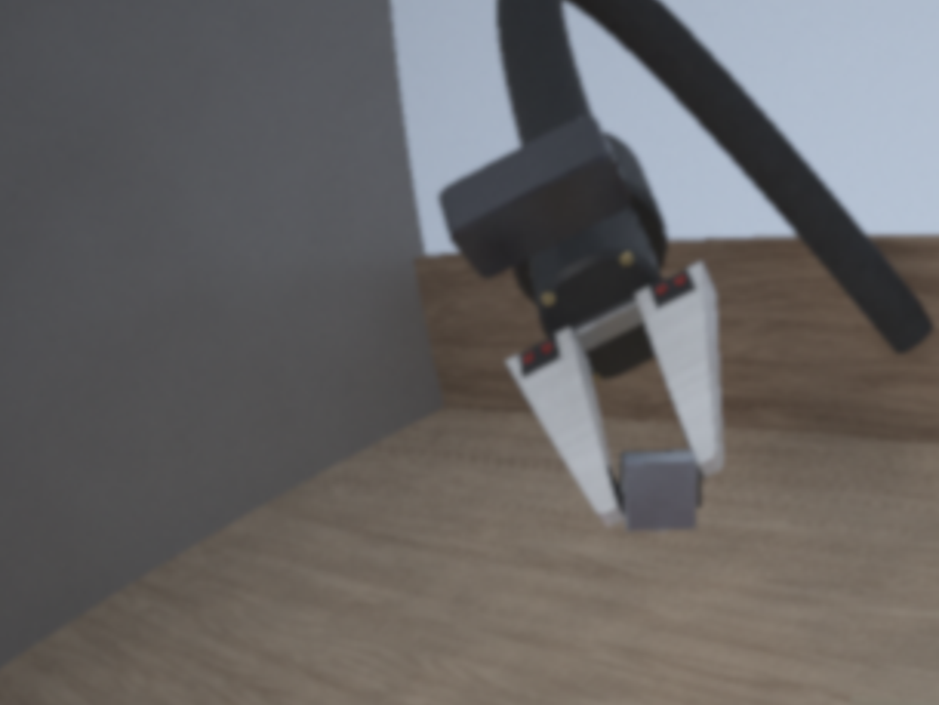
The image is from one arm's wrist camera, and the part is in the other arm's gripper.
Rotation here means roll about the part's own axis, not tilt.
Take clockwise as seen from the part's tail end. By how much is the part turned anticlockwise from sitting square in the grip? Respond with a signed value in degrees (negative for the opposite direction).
26

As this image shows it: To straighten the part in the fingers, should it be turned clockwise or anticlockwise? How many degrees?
anticlockwise, 26°
